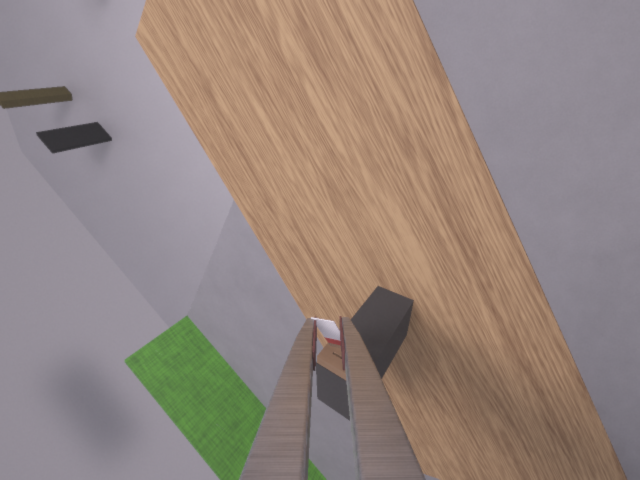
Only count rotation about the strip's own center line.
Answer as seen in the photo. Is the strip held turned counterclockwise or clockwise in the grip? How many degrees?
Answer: clockwise, 25 degrees
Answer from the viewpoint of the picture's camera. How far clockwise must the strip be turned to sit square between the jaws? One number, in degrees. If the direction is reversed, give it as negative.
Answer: -25
